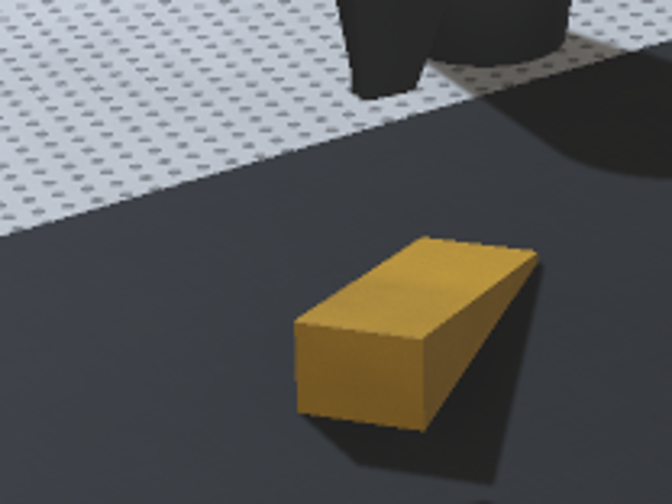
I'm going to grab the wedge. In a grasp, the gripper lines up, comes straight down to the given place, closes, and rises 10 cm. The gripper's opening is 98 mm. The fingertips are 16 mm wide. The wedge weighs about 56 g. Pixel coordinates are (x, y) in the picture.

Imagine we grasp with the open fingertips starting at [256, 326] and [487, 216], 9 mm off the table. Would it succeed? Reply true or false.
false
